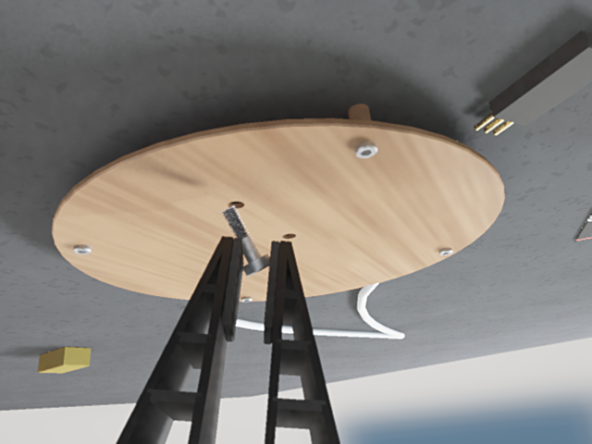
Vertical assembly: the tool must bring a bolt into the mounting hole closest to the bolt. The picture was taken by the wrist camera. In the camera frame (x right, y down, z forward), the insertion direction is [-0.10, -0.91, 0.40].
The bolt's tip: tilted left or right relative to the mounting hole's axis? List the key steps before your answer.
Tip at [227, 208]
10 mm back along its center line: [245, 243]
If it were straight, that would be at [229, 244]
The difference has a component of 16.6 px right
At about 3.95 px/mm, that's 16.6 / 3.95 = 4.2 mm
Its tail end leans asin(4.2 / 10) = 25° that way, so its tip points left
Answer: left
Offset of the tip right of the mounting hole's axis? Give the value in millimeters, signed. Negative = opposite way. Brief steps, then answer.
Tip at [227, 208], mounting hole at [236, 205]
Gap along the axis ≈ 4.7 mm
Pushed straight in, it lands at [227, 192]
Its miss has a component of 8.2 px left
Scale that way ≈ 3.72 px/mm
Offset = 8.2 / 3.72 = 2.2 mm
Answer: -2.2
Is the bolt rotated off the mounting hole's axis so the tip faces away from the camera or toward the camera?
toward
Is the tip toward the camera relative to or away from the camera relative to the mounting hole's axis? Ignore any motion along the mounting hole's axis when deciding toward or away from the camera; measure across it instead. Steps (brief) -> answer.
Tip at [227, 208], mounting hole at [236, 205]
Gap along the axis ≈ 4.7 mm
Pushed straight in, it lands at [227, 192]
Its miss has a component of 12.6 px toward the camera
Scale that way ≈ 1.66 px/mm
Offset = 12.6 / 1.66 = 7.6 mm
Answer: toward
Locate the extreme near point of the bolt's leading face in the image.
[228, 207]
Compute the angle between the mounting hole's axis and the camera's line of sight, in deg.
64 degrees
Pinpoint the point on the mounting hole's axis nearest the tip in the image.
[236, 220]
